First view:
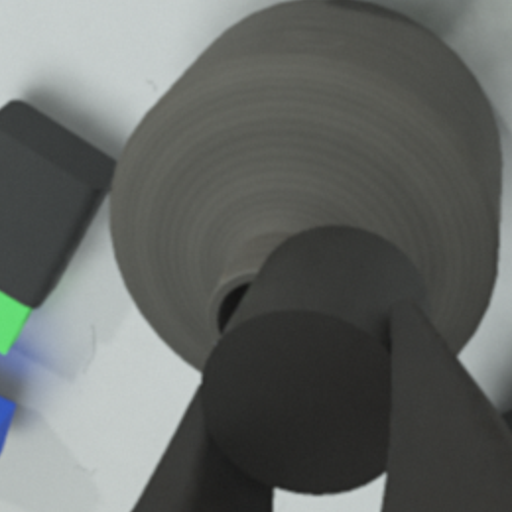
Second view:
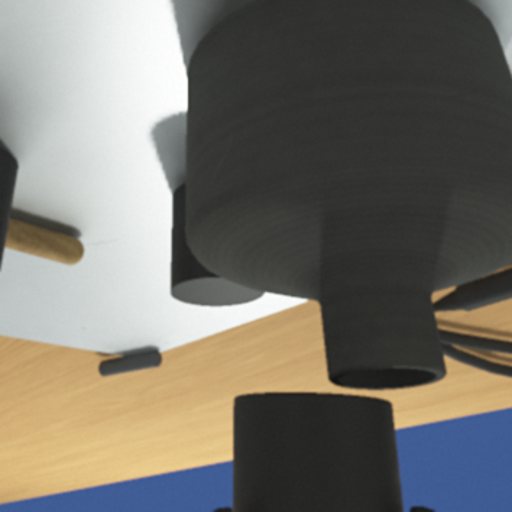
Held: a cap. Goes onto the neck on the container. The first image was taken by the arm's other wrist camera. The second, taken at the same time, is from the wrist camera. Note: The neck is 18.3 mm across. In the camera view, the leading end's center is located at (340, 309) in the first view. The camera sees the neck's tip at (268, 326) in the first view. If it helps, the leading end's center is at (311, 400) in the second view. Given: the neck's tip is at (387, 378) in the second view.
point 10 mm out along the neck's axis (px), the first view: (252, 366)
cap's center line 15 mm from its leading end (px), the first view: (321, 362)
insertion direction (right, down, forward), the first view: [0.16, -0.55, 0.82]
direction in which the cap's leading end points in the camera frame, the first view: [0.17, -0.47, 0.87]
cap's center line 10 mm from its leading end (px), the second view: (315, 480)
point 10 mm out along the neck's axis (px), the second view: (399, 455)
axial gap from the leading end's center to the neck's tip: 0.30 cm
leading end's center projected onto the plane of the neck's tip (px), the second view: (309, 378)
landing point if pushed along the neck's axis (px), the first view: (344, 297)

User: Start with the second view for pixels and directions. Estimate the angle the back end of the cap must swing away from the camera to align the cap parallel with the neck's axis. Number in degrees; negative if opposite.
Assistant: -4

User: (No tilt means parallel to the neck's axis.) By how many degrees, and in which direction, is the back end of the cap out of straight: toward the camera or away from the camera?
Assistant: 4°, away from the camera

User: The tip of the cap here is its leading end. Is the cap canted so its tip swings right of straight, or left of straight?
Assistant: Right

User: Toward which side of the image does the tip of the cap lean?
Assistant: Right

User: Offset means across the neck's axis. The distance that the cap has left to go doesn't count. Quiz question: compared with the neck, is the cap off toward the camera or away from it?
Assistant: Toward it
